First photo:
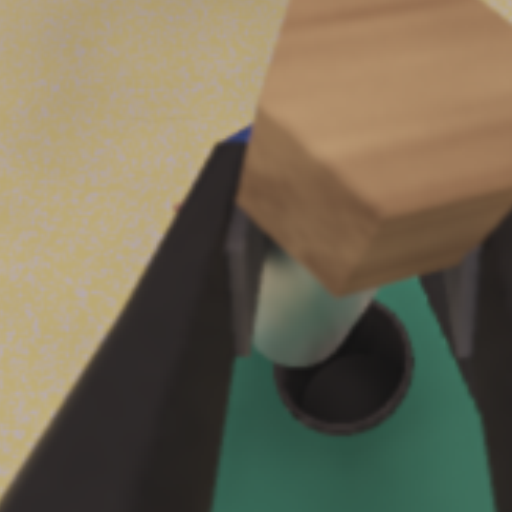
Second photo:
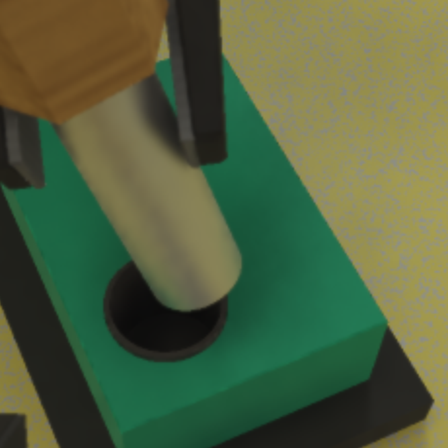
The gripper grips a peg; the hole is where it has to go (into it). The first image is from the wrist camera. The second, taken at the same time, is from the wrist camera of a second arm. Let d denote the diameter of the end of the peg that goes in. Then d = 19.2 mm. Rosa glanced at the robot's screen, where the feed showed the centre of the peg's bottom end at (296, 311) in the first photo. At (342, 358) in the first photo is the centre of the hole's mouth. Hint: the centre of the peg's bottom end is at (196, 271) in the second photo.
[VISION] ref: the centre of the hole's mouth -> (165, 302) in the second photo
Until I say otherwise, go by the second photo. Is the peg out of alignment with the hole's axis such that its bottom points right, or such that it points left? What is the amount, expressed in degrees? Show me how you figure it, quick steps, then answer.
Bottom at (196, 271)
50 mm back along its center line: (94, 81)
If it were straight, that would be at (192, 101)
The difference has a component of 98.1 px left
At about 6.37 px/mm, that's 98.1 / 6.37 = 15.4 mm
Its top leans asin(15.4 / 50) = 18° that way, so its bottom points right
Answer: 18° right
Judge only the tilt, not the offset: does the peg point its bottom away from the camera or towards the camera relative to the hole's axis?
Towards
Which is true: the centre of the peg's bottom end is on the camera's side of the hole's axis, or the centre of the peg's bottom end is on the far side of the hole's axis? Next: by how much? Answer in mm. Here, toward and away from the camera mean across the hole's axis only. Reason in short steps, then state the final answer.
The second photo: bottom at (196, 271), hole at (165, 302)
The first photo: bottom at (296, 311), hole at (342, 358)
Let g be the gap along the axis, d the offset away from the second photo's camera, and s the offset to the right in the second photo
s ≈ 6.6 mm
In the second photo it looks 5.7 mm out along the axis: 0.5 g + 0.86 d - 0.03 s = 5.7
In the first photo it looks 9.9 mm out along the axis: 0.41 g - 0.87 d + 0.28 s = 9.9
Solving: g = 15.3 mm, d = -2.0 mm
Answer: 2.0 mm to the camera's side
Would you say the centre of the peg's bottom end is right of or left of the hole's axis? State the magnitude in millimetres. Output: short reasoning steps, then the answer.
Bottom at (196, 271), hole at (165, 302)
Gap along the axis ≈ 15.3 mm
Pushed straight in, it lands at (196, 309)
Its miss has a component of 30.6 px right
Scale that way ≈ 4.66 px/mm
Offset = 30.6 / 4.66 = 6.6 mm
Answer: 6.6 mm right
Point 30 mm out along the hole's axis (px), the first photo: (321, 281)
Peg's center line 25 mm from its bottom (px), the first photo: (320, 262)
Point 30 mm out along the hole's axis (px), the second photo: (159, 222)
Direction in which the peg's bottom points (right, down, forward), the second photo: [0.28, 0.56, 0.78]
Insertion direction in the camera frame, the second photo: [-0.04, 0.47, 0.88]
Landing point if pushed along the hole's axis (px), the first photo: (309, 347)
